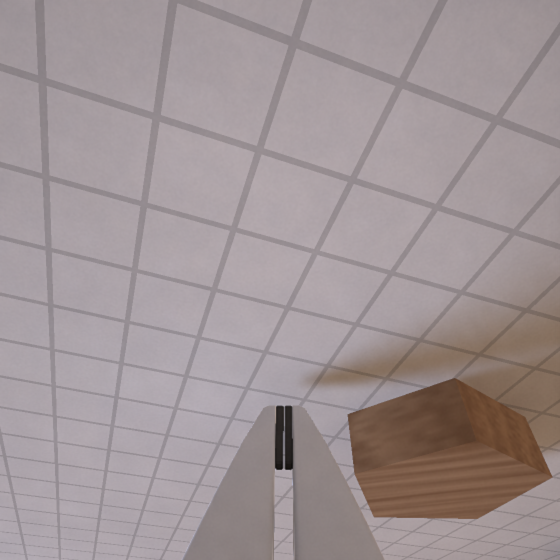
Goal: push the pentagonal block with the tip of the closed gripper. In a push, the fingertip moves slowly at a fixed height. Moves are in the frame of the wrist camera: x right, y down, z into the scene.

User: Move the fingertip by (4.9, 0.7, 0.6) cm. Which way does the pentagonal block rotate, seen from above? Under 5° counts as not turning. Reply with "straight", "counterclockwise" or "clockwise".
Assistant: clockwise

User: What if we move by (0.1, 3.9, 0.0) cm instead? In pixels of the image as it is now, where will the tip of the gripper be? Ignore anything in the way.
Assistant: (287, 553)

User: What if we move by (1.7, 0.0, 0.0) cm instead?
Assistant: (348, 409)

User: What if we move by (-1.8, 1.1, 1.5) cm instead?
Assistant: (224, 429)

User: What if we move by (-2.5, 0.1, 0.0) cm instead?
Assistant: (192, 412)
